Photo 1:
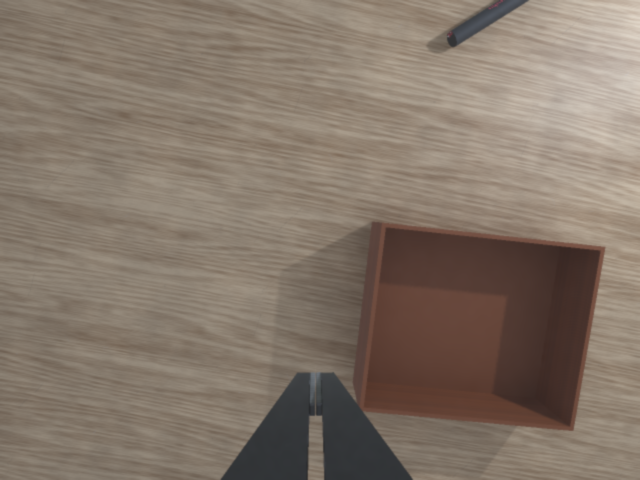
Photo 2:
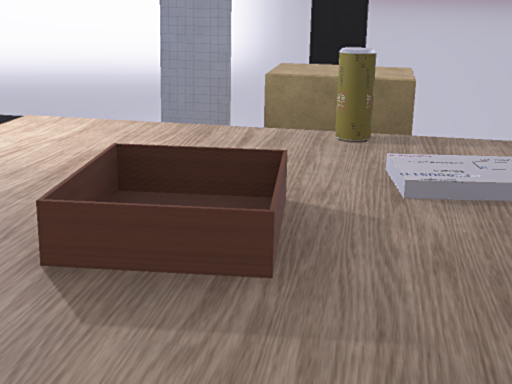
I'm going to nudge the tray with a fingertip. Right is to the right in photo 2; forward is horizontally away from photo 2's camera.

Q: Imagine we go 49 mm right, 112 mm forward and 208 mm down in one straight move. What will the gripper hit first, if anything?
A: Nothing
